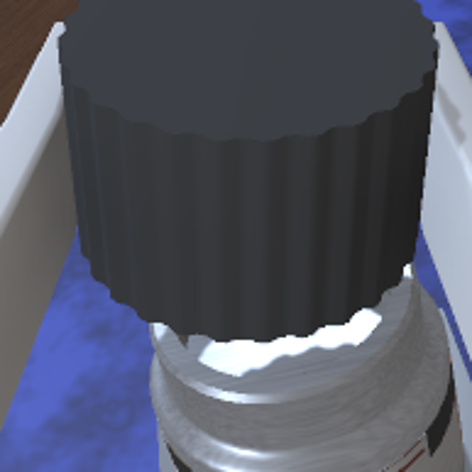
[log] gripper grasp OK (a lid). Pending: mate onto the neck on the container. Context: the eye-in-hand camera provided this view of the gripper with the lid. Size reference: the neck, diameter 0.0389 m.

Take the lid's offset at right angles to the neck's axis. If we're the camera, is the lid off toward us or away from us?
toward us
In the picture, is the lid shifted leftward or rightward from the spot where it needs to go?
It's shifted leftward.
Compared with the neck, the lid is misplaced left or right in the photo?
Left
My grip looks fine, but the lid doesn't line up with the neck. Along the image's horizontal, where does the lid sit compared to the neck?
To the left of it.
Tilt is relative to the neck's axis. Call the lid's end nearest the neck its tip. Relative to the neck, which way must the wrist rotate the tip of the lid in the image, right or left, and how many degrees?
Right, 11 degrees
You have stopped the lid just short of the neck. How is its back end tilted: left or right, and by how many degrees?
Right, 11°
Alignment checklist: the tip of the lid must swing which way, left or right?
right
